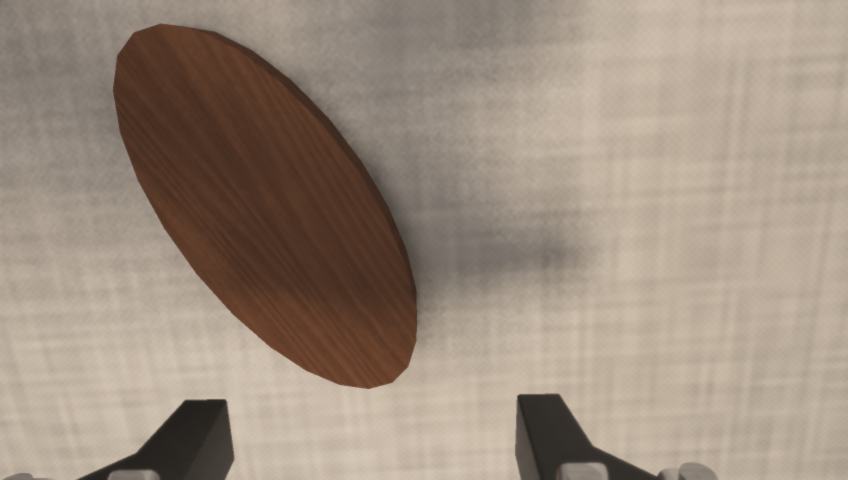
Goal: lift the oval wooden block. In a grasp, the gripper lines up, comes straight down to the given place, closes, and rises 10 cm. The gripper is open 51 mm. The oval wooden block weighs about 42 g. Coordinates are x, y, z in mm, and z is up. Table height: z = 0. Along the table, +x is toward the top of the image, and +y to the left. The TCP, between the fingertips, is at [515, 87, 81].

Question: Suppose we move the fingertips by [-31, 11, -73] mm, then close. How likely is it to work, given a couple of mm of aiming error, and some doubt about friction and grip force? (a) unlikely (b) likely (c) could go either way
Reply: a

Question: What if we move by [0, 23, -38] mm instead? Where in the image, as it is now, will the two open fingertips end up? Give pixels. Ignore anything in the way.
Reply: [182, 335] and [394, 332]

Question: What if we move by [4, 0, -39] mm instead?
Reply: [279, 319] and [492, 316]

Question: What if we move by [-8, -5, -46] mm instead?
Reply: [309, 346] and [507, 343]

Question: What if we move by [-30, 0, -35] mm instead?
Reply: [286, 448] and [489, 445]

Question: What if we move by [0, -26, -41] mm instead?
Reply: [388, 328] and [595, 324]
